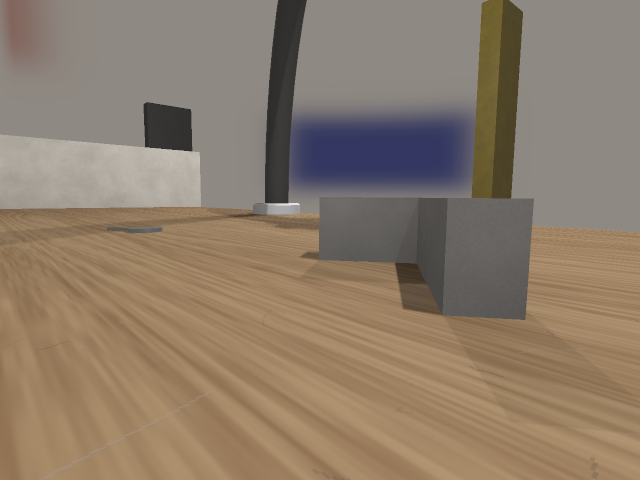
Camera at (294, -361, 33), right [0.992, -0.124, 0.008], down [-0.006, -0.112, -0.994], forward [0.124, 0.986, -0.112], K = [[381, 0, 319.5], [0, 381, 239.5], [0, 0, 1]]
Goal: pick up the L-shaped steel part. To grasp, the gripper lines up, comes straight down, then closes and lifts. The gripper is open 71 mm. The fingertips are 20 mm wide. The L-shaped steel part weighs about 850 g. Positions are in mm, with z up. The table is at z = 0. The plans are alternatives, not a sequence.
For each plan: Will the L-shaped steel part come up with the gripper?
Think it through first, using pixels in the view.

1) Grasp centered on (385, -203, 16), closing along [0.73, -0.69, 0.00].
Open fingertips: (403, 230) and (574, 241)
Their height above the table: 16 mm
Way in: a finger hits the L-shaped steel part at (404, 199).
Answer: No.

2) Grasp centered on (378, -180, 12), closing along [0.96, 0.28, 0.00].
Open fingertips: (380, 242) and (493, 237)
Their height above the table: 12 mm
Way in: clear.
The fingers overlap it by 21 mm from their tips.
Width at the pads: 33 mm
Once gripped, the pads press on it about 10° from head-on.
Weight: about 850 g
Center of mass: (420, 234), 23 mm horizontally from the middle of where it's gripped
The pads can hold that.
Answer: Yes.

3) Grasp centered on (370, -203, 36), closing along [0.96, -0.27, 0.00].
Open fingertips: (366, 189) and (537, 190)
Their height above the table: 36 mm
Way in: clear.
Between the pads: nothing. They close 4 mm short of it.
Answer: No.

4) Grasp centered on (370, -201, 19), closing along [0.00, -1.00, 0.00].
Open fingertips: (414, 223) and (488, 237)
Their height above the table: 19 mm
Way in: a finger hits the L-shaped steel part at (415, 198).
Answer: No.
